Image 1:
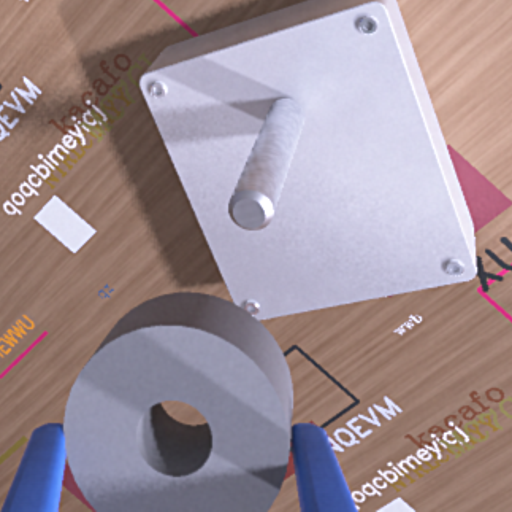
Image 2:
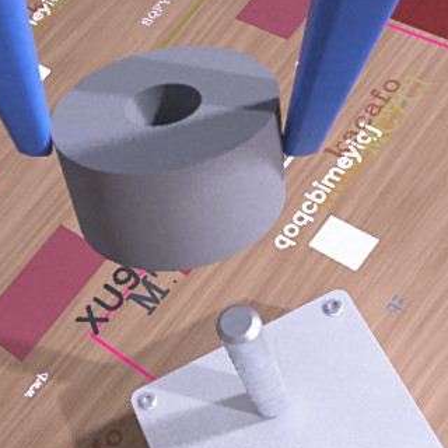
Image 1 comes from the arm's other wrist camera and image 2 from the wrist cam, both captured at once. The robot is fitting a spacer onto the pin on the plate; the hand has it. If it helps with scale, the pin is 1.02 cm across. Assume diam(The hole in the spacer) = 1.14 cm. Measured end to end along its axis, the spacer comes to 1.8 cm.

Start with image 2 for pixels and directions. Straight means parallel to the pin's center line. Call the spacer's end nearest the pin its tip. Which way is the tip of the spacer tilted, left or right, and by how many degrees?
Left, 11 degrees
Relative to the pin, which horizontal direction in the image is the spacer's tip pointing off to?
Left
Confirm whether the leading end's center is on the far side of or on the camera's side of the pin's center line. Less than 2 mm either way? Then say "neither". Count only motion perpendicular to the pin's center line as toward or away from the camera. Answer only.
Camera's side
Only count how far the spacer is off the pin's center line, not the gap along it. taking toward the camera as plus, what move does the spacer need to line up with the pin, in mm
-3.2 mm
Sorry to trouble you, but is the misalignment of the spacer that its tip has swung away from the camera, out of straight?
No
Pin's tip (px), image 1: (249, 213)
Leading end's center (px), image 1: (191, 391)
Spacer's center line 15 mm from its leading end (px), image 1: (177, 430)
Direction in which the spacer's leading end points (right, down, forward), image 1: [0.16, -0.05, 0.99]
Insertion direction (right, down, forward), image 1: [0.26, -0.36, 0.90]
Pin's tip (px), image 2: (236, 321)
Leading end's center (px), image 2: (180, 201)
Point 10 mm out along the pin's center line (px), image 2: (228, 302)
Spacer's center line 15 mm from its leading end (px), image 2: (165, 119)
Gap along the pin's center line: 53.9 mm
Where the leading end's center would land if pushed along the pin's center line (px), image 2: (240, 334)
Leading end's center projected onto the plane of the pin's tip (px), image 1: (251, 226)
